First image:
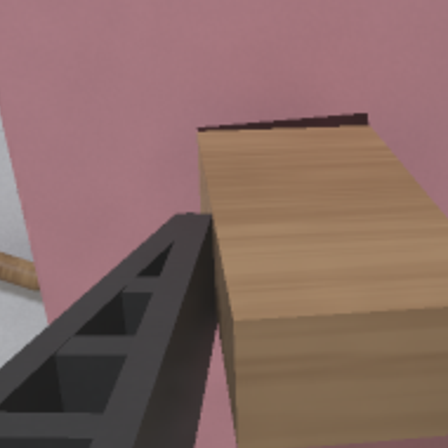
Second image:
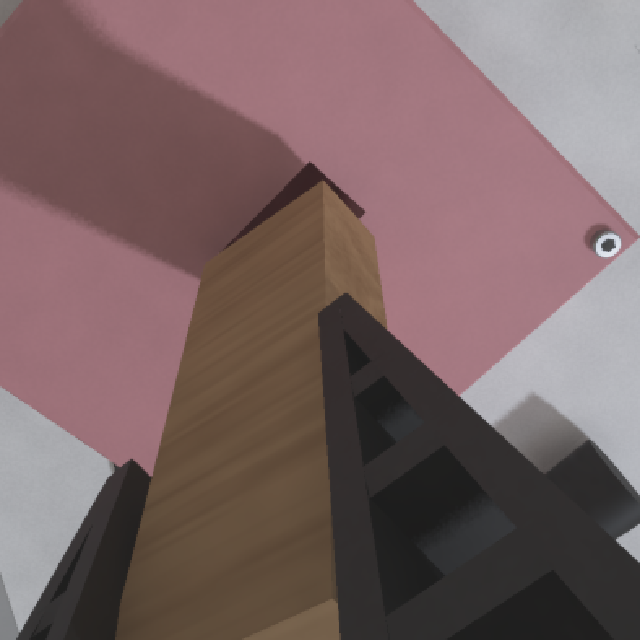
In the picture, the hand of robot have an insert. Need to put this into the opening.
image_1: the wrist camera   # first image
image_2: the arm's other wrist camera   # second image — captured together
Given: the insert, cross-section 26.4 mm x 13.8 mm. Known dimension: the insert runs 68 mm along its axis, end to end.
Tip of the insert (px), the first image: (285, 172)
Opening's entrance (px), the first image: (287, 163)
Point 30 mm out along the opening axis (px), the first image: (272, 230)
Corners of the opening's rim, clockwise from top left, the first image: (197, 127), (367, 112), (374, 198), (209, 212)
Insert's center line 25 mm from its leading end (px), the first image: (309, 226)
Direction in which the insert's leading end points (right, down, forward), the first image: [-0.17, -0.38, 0.91]
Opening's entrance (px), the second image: (285, 239)
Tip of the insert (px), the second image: (287, 250)
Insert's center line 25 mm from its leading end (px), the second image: (281, 350)
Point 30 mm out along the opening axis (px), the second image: (307, 332)
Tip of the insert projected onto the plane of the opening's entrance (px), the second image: (285, 239)
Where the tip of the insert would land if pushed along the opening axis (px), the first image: (287, 163)
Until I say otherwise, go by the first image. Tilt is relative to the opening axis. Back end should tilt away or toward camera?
away
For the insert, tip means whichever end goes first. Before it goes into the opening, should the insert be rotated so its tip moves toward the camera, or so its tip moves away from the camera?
It should be rotated so its tip moves toward the camera.
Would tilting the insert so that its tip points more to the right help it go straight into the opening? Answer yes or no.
yes
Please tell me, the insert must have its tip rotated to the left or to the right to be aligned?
To the right.
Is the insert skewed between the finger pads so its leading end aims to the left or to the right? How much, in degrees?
Left, 10°
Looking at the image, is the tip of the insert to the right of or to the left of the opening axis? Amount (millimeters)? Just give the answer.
0.0 mm
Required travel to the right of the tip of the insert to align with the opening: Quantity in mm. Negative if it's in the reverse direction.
0.0
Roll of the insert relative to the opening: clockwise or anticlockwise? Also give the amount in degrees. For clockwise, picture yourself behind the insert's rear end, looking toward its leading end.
Clockwise, 6°
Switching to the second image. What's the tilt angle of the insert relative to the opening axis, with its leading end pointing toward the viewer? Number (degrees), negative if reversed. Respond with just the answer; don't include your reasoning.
6
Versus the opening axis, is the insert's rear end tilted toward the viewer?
No
